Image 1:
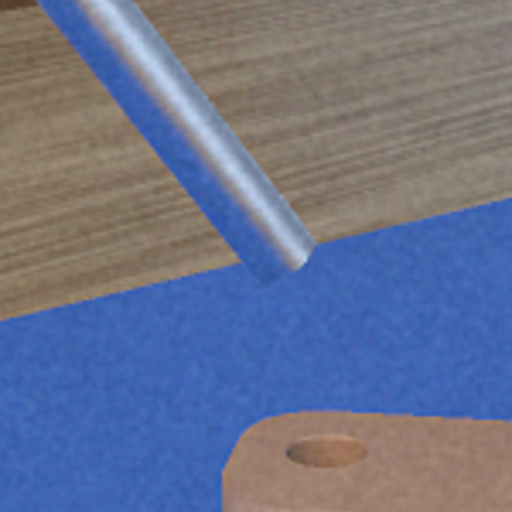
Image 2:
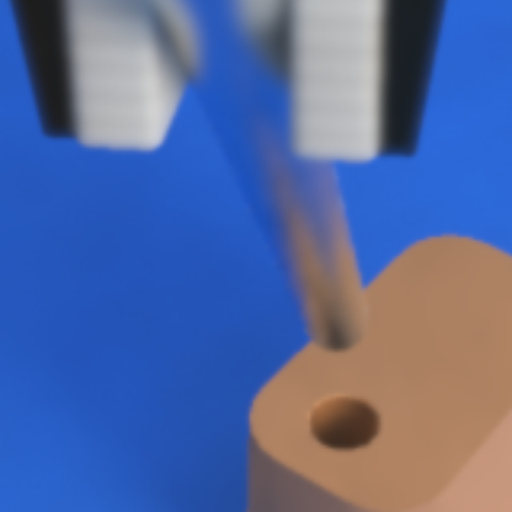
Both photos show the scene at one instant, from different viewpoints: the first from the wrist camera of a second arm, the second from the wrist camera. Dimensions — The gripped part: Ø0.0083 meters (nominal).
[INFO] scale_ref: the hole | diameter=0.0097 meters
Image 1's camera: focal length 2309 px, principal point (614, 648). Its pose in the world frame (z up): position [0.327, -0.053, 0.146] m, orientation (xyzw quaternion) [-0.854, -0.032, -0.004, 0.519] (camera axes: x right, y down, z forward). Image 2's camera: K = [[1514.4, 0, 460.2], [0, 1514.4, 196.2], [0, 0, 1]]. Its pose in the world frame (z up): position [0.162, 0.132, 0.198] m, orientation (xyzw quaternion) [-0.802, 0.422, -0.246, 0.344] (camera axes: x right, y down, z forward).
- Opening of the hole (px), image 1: (326, 450)
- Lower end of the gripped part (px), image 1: (285, 260)
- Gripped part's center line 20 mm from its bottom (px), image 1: (182, 126)
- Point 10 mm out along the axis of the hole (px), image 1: (325, 373)
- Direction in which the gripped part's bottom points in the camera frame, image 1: [0.50, 0.65, 0.57]
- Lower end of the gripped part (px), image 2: (336, 319)
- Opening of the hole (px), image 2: (344, 421)
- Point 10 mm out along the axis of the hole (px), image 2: (348, 372)
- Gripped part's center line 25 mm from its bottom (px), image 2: (322, 277)
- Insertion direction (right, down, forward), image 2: [-0.10, 0.76, 0.64]
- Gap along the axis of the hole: 2.39 cm
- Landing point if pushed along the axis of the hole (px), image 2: (327, 441)
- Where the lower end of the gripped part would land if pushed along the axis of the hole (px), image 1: (290, 449)
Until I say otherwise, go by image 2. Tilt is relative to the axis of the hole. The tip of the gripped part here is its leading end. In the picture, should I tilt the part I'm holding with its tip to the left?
Yes
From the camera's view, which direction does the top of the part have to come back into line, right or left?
Right
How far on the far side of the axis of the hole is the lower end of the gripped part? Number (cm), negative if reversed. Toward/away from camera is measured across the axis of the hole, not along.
-0.38
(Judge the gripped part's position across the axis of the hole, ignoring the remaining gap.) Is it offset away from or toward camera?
Toward
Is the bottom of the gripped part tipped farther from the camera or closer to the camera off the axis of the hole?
Farther
